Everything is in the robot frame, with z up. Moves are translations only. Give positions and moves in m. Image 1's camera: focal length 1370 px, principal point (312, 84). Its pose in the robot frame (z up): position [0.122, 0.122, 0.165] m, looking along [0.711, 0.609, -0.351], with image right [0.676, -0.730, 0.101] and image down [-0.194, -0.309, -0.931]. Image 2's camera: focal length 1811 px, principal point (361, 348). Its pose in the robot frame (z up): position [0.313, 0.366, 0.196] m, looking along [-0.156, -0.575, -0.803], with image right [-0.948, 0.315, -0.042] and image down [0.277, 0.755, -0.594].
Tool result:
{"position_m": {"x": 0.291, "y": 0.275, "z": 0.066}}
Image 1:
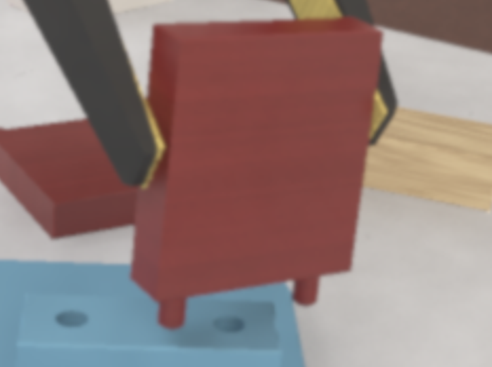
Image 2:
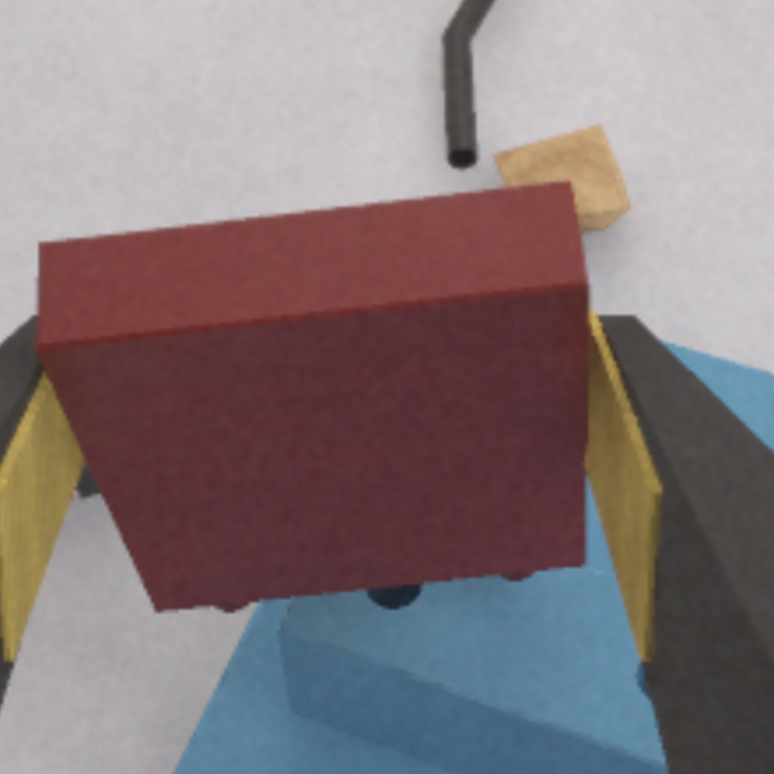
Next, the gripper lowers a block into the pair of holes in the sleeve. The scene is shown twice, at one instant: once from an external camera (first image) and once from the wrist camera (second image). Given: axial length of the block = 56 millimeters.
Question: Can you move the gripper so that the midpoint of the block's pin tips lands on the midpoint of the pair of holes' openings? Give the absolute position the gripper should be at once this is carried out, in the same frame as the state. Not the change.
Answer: {"x": 0.278, "y": 0.285, "z": 0.064}

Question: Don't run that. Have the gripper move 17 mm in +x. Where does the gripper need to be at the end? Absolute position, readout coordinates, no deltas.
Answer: {"x": 0.308, "y": 0.275, "z": 0.066}
